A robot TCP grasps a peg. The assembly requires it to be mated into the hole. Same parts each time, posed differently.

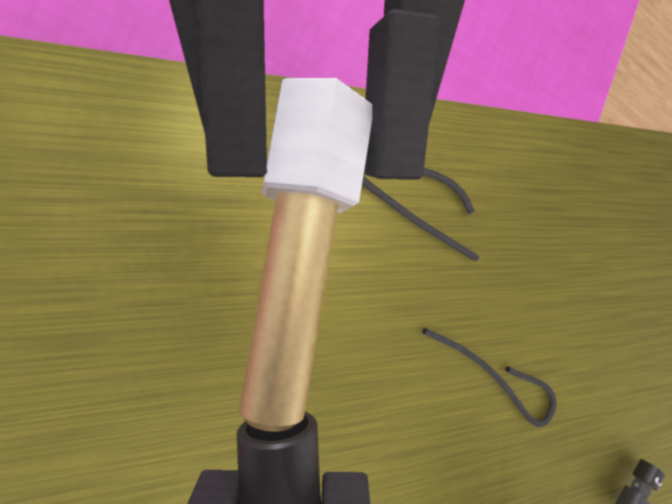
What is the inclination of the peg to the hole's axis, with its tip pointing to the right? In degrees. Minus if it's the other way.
-12
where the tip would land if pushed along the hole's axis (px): [271, 441]
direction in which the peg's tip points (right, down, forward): [-0.16, 0.98, -0.07]

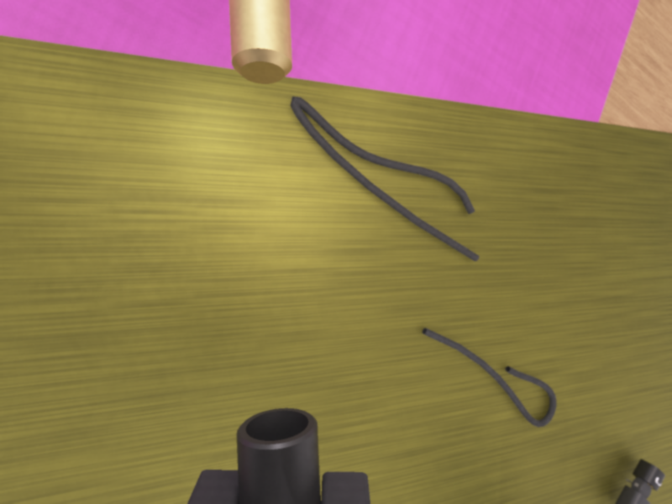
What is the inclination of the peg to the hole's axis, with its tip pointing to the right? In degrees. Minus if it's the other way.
0
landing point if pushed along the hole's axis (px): [277, 424]
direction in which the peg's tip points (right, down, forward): [0.04, 1.00, 0.00]

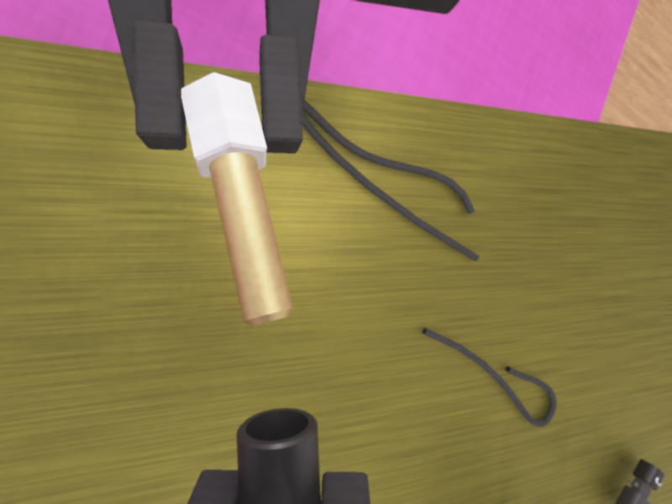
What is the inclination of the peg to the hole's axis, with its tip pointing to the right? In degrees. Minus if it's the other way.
11
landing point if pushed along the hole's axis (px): [273, 398]
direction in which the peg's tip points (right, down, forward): [0.26, 0.95, -0.16]

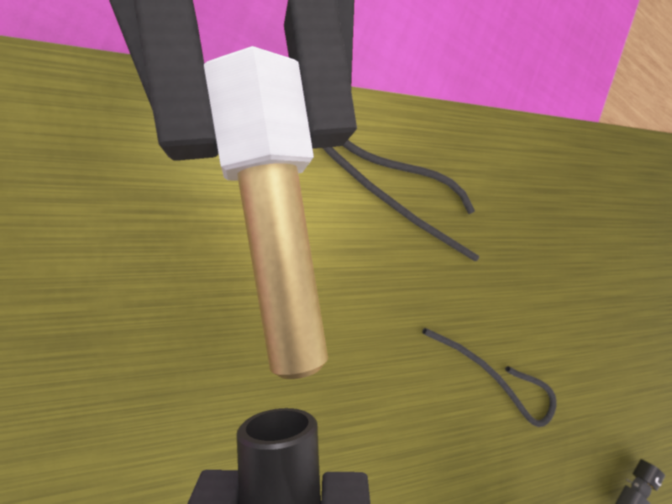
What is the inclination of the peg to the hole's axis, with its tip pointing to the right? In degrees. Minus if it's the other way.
7
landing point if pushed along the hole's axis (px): [302, 419]
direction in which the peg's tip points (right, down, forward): [0.16, 0.99, 0.03]
